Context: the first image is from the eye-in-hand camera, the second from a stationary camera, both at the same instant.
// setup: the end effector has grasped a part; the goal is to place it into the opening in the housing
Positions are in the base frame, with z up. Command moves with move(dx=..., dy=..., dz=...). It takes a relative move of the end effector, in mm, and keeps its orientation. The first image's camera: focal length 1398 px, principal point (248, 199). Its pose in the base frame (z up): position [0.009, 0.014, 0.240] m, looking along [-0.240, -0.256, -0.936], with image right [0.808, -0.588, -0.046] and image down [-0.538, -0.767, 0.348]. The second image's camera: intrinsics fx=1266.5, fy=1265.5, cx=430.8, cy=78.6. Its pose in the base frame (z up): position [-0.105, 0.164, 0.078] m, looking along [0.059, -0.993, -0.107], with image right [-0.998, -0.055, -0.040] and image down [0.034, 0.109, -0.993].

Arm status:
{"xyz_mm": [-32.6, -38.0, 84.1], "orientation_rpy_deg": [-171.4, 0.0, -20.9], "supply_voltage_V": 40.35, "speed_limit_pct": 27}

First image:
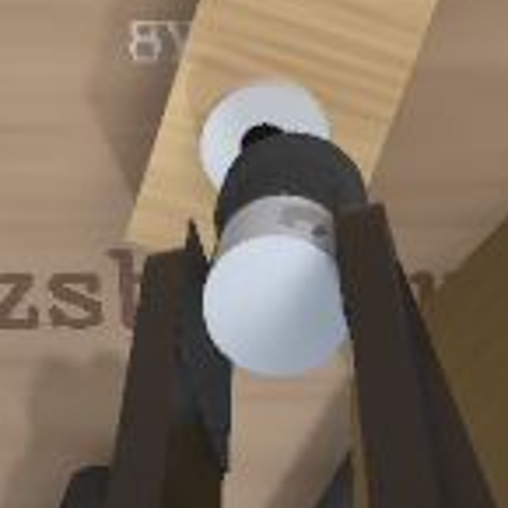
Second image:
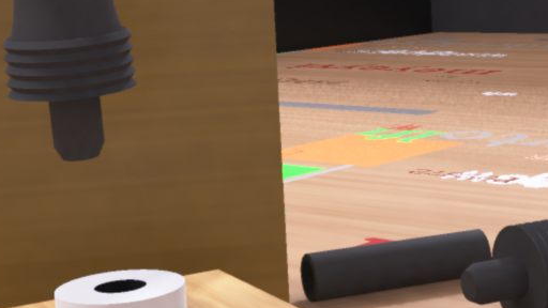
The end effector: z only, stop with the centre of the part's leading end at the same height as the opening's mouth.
move(dx=0.0, dy=0.0, dz=-22.0)
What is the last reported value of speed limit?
27%
